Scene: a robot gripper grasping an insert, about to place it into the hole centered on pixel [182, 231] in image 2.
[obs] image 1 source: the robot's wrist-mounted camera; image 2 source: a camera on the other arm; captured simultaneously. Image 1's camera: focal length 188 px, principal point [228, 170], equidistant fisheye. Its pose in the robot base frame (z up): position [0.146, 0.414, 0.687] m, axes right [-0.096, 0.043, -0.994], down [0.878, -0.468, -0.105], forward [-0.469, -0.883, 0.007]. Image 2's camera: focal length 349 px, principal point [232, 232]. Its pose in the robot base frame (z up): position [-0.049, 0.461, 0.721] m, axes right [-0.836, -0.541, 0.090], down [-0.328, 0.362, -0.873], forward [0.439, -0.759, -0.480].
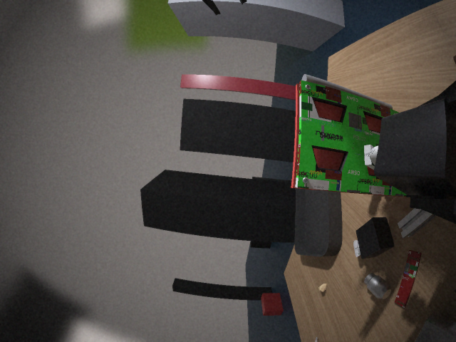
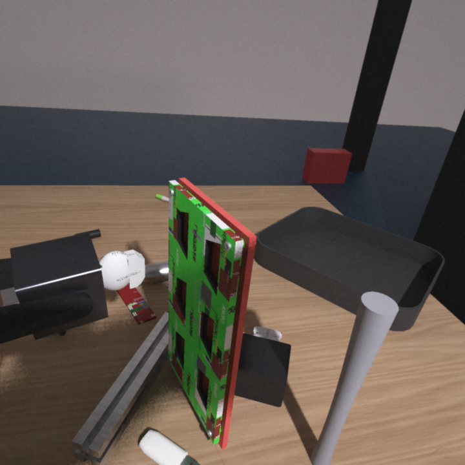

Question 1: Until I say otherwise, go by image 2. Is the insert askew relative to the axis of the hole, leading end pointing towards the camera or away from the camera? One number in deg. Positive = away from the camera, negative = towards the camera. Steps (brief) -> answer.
If it were straight, the insert would be seen about 76° from end-on
It's seen about 79° from end-on
Its back end leans 79 - 76 = 3° away from the camera, so its leading end points towards the camera
Answer: -3
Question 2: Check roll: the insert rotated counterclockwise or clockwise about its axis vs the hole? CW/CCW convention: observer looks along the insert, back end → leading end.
clockwise
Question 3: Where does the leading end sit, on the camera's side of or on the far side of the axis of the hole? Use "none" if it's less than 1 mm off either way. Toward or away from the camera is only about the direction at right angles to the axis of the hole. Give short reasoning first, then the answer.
Image 2: leading end at [143, 264], hole at [182, 231]
Image 1: leading end at [371, 161], hole at [330, 159]
Let g be the gap along the axis, d the offset away from image 2's camera, and s the offset downward in image 2
s ≈ 14.5 mm
In image 2 it looks 27.6 mm out along the axis: 0.93 g + 0.37 d - 0.01 s = 27.6
In image 1 it looks 6.6 mm across the axis (down is positive): 0.95 d - 0.3 s = 6.6
Solving: g = 25.2 mm, d = 11.5 mm
Answer: far side
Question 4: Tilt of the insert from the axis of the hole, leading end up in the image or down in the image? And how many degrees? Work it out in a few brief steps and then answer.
Leading end at [143, 264]
50 mm back along its center line: [54, 287]
If it were straight, that would be at [53, 284]
The difference has a component of 2.7 px down in the image
At about 1.82 px/mm, that's 2.7 / 1.82 = 1.5 mm
Its back end leans asin(1.5 / 50) = 2° that way, so its leading end points up in the image
Answer: up, 2°
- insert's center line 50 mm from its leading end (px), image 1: [435, 158]
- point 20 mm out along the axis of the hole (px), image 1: [345, 156]
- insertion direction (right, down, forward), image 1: [0.00, 0.04, 1.00]
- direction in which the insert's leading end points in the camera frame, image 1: [-0.05, 0.00, 1.00]
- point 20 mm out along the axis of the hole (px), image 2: [151, 237]
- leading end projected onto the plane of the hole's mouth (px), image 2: [181, 255]
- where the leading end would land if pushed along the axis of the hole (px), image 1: [349, 164]
